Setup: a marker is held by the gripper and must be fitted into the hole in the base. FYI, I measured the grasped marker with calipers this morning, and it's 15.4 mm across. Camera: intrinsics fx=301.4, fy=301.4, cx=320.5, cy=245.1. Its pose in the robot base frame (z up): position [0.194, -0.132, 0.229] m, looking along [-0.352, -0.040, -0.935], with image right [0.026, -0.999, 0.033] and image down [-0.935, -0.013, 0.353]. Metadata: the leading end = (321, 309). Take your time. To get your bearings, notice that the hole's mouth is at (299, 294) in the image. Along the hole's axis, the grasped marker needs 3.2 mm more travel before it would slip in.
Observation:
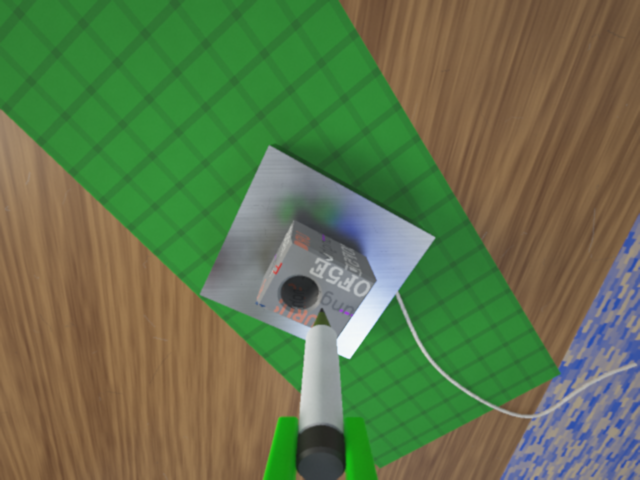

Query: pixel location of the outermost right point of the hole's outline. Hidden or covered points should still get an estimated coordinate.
(319, 294)
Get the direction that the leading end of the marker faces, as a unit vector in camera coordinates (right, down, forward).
[0.01, -0.32, 0.95]
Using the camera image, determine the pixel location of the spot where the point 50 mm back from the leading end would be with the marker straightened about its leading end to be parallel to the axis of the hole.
(326, 372)
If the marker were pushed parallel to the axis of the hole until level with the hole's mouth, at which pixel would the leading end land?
(321, 306)
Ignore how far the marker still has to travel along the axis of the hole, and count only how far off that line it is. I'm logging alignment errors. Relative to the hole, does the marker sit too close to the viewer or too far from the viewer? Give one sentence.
It sits too far from the viewer.
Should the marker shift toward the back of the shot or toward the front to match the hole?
Toward the front
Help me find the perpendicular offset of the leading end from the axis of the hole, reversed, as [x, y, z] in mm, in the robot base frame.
[7.8, 13.0, 0.0]
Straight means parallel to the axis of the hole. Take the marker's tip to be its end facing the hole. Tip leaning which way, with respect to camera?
Away from the camera.
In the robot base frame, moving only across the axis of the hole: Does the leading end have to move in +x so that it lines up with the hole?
yes
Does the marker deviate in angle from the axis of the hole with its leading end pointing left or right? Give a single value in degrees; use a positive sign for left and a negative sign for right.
-2
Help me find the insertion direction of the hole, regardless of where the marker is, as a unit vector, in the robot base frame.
[0.00, 0.00, -1.00]
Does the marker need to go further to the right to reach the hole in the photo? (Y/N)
N
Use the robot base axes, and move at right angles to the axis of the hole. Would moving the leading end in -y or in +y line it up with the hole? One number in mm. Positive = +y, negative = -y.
13.0
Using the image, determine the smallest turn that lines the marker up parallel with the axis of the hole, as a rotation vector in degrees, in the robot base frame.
[2, -2, 0]
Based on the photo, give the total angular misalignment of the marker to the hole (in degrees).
3°
